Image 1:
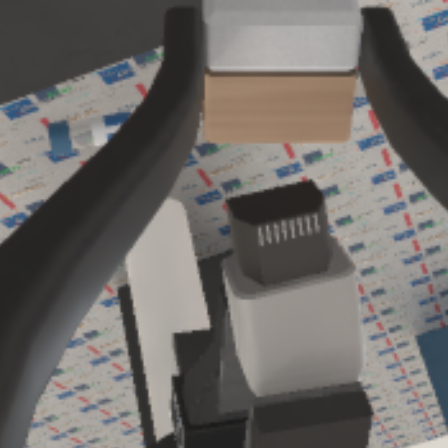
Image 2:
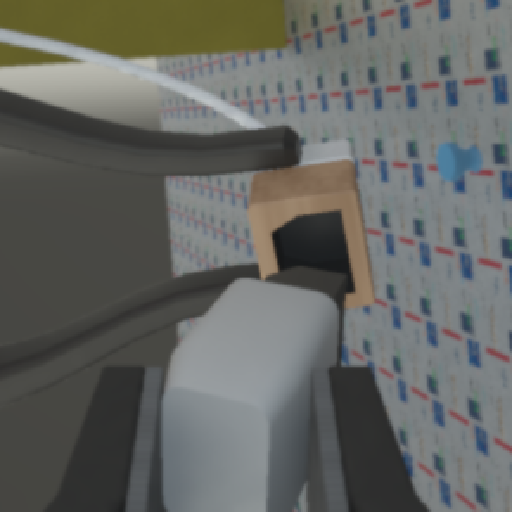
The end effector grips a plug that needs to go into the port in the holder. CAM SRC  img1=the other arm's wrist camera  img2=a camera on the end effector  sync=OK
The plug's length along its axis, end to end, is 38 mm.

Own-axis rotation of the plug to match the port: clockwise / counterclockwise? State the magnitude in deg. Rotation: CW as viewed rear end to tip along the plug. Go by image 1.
counterclockwise, 11°
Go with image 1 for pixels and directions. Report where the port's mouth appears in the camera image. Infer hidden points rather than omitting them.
[273, 108]
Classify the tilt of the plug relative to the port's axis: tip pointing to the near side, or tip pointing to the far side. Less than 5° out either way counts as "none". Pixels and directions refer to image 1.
far side
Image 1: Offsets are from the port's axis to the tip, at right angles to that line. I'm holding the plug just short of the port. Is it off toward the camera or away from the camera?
It's off toward the camera.
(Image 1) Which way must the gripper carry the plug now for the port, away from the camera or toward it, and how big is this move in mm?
Away from the camera, 0.9 mm.
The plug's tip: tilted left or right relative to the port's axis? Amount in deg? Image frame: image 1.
left, 11°
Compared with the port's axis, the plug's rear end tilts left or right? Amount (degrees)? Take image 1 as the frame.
right, 11°
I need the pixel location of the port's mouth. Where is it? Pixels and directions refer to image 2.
[312, 256]
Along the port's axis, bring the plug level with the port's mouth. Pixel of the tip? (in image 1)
[283, 111]
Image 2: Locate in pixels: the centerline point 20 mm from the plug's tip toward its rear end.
[263, 382]
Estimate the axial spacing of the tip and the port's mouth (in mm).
20.2 mm
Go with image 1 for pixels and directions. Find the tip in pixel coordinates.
[277, 202]
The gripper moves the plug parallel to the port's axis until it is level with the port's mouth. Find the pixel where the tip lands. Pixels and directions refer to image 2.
[305, 249]
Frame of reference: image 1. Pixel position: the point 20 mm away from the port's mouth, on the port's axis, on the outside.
[268, 197]
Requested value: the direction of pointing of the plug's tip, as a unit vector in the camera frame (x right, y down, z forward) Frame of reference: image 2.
[0.35, -0.23, 0.91]
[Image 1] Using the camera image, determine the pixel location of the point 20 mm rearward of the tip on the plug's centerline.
[292, 299]
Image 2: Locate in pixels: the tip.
[305, 315]
